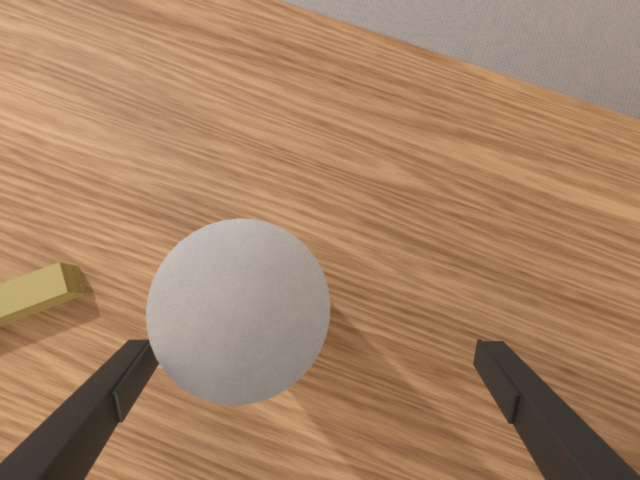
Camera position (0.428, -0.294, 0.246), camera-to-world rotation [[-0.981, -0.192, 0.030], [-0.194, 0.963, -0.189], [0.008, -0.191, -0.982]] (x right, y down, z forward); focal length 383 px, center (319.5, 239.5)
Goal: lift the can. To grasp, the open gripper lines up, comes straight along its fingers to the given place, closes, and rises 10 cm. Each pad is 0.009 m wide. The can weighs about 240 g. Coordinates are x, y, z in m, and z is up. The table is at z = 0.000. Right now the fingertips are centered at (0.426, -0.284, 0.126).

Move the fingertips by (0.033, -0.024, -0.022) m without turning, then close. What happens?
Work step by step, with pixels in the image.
Open fingertips: (113, 260) and (370, 262)
Their height above the table: 0.104 m
Way in: clear.
The fingers overlap it by 0.037 m from their tips.
Width at the pads: 0.052 m
Once gripped, the pads press on it about 5° from head-on.
Weight: about 240 g
Center of mass: (267, 310)
The pads can hold that.
Answer: It's held firmly, and lifts cleanly.
